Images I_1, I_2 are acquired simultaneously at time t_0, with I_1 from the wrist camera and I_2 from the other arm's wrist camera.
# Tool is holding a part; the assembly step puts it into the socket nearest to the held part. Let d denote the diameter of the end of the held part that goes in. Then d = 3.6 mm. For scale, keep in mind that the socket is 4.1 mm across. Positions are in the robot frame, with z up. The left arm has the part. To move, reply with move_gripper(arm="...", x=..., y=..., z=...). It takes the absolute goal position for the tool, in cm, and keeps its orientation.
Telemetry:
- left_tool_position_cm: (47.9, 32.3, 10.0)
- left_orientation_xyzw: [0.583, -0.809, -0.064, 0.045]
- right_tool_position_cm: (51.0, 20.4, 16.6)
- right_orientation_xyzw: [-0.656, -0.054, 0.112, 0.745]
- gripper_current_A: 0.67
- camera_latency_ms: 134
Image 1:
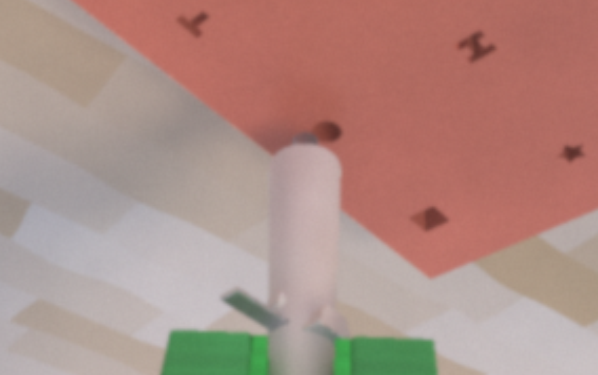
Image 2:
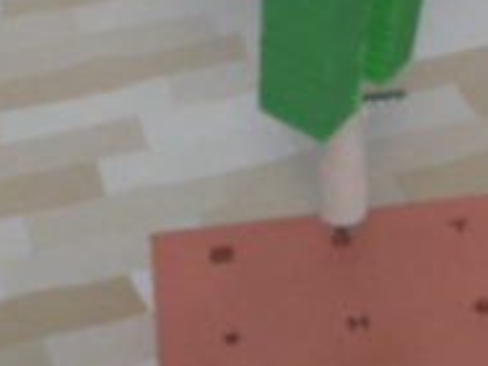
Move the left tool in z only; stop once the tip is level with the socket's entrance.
move_gripper(arm="left", x=47.9, y=32.3, z=10.0)
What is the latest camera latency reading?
134 ms
